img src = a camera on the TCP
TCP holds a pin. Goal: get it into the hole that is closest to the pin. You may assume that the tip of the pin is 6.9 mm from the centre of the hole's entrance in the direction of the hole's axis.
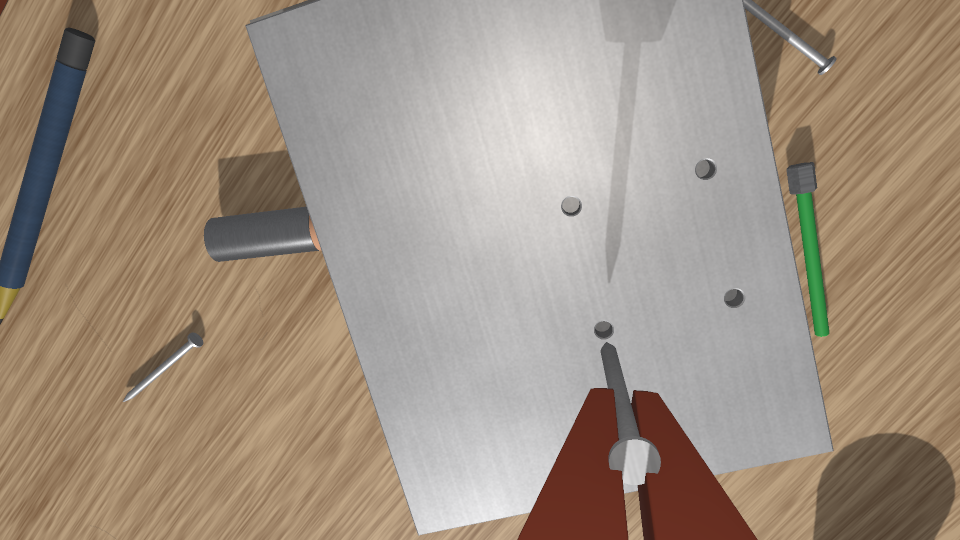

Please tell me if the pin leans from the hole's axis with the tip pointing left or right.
right
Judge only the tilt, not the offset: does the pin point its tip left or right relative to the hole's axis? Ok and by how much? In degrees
2° right
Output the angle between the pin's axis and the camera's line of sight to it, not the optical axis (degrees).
21
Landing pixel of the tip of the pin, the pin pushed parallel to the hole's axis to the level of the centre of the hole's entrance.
(603, 333)
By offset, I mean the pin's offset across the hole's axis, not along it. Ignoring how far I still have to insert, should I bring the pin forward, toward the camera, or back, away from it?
I should bring it forward.
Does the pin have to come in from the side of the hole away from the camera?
Yes
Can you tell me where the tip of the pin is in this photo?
(606, 343)
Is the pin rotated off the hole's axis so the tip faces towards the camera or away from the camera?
towards
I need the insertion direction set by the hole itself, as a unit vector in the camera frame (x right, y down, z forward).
[0.10, -0.21, 0.97]
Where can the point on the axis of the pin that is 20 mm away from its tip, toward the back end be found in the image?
(615, 380)
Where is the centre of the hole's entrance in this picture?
(604, 329)
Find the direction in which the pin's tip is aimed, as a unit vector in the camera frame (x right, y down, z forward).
[0.11, -0.24, 0.96]
